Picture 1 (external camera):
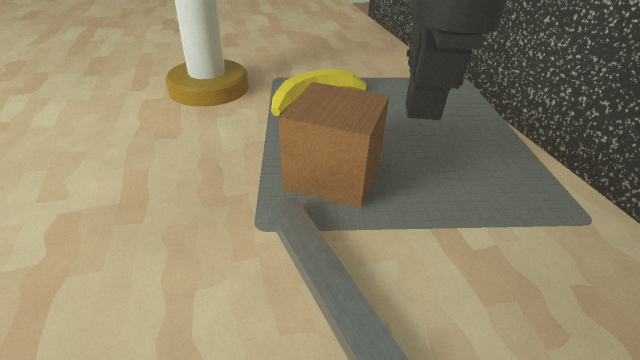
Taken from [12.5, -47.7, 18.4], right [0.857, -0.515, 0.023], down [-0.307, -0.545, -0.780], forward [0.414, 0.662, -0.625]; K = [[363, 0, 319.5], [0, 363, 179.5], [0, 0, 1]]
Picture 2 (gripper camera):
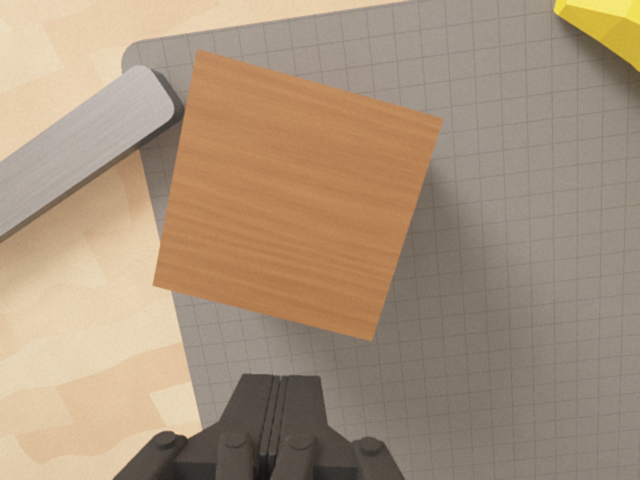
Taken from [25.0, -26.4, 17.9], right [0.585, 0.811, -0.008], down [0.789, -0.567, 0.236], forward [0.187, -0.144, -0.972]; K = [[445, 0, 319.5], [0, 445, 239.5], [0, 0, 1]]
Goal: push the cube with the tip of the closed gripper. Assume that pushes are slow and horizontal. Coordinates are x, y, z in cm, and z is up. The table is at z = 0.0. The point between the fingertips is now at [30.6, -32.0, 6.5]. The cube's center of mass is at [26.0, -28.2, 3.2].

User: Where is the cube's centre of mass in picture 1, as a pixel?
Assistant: [335, 142]
